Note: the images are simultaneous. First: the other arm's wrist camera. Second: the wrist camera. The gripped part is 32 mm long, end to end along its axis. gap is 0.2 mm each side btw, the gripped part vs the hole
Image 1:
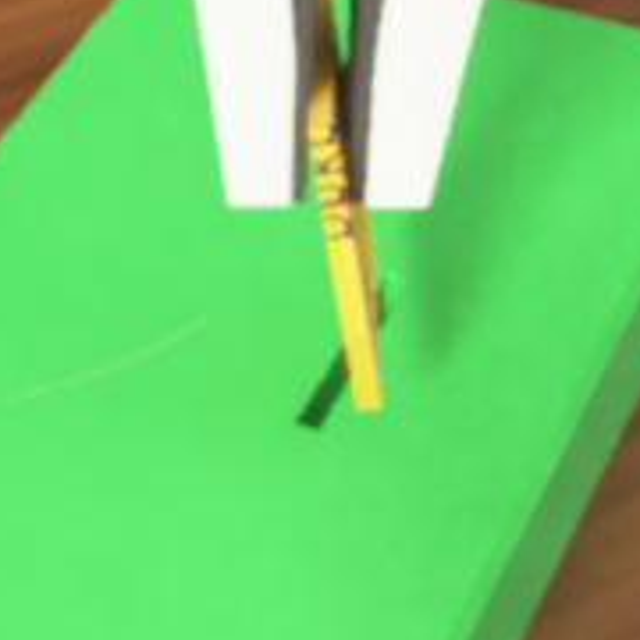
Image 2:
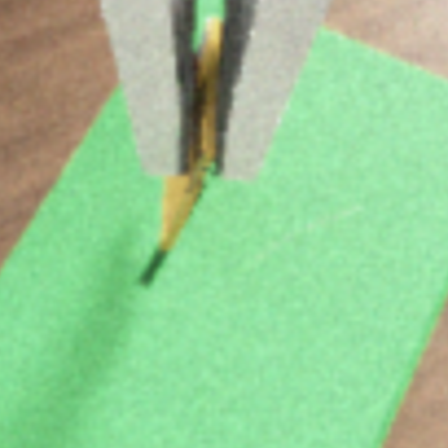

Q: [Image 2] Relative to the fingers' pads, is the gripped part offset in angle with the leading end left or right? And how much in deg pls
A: 10° left

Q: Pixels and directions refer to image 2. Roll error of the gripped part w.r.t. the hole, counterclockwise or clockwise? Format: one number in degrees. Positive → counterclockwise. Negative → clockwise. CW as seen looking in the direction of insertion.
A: 23

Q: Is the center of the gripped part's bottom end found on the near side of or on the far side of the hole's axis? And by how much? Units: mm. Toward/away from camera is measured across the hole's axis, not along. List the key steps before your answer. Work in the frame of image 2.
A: Image 2: leading end at (169, 189), hole at (172, 232)
Image 1: leading end at (366, 329), hole at (353, 349)
Let g be the gap along the axis, d the offset away from image 2's camera, and s the offset to the right in image 2
s ≈ -0.8 mm
In image 2 it looks 7.4 mm out along the axis: 0.52 g + 0.86 d = 7.4
In image 1 it looks 2.0 mm out along the axis: 0.74 g - 0.67 d - 0.05 s = 2.0
Solving: g = 6.7 mm, d = 4.5 mm
Final answer: 4.5 mm to the far side

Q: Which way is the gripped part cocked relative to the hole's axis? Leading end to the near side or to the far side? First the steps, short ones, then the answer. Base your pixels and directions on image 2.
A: Leading end at (169, 189)
30 mm back along its center line: (208, 92)
If it were straight, that would be at (173, 78)
The difference has a component of 9.2 px to the near side
At about 5.4 px/mm, that's 9.2 / 5.4 = 1.7 mm
Its rear end leans asin(1.7 / 30) = 3° that way, so its leading end points to the far side
Final answer: Far side

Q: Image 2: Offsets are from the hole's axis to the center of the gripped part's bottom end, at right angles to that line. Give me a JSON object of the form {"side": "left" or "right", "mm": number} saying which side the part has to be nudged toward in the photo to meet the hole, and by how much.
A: {"side": "right", "mm": 0.8}

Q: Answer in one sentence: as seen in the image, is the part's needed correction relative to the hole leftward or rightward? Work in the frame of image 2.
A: Its needed correction is rightward.
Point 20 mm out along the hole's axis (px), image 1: (363, 192)
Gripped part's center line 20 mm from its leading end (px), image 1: (338, 160)
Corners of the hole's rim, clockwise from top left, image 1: (385, 273), (408, 280), (318, 430), (294, 422)
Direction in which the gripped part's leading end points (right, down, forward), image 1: [0.20, 0.68, 0.71]
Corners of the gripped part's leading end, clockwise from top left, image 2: (167, 129), (179, 131), (172, 251), (160, 249)
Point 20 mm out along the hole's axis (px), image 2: (175, 168)
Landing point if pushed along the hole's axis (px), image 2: (169, 210)
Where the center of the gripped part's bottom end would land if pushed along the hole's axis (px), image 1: (363, 380)

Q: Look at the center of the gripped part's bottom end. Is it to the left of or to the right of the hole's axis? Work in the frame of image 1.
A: Right
